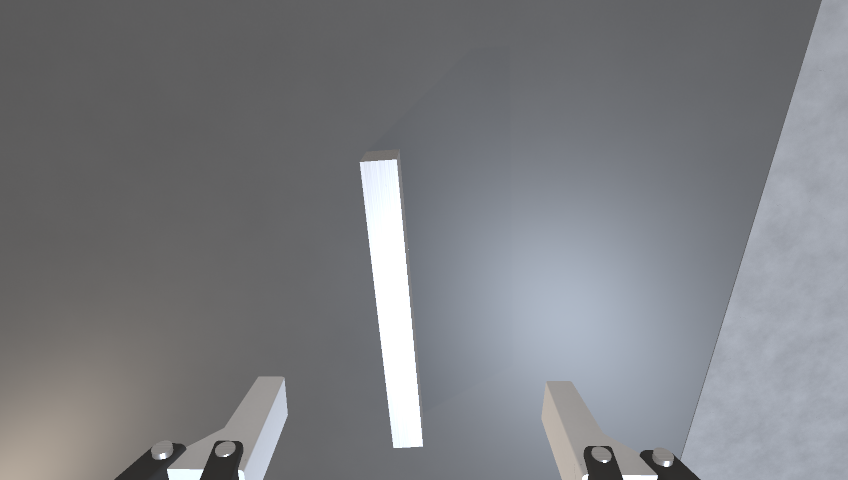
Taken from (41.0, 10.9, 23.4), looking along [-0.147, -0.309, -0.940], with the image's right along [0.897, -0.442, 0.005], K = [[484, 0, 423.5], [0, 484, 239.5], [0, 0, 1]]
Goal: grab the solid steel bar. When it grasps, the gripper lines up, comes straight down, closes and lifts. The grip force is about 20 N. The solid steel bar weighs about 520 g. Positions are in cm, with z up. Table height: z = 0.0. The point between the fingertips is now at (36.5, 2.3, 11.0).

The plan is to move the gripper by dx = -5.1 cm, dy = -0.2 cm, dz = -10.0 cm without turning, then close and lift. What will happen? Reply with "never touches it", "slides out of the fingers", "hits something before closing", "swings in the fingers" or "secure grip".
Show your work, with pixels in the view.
Open fingertips: (255, 312) and (409, 314)
Their height above the table: 1.0 cm
Way in: a finger hits the solid steel bar at (411, 318).
Answer: hits something before closing
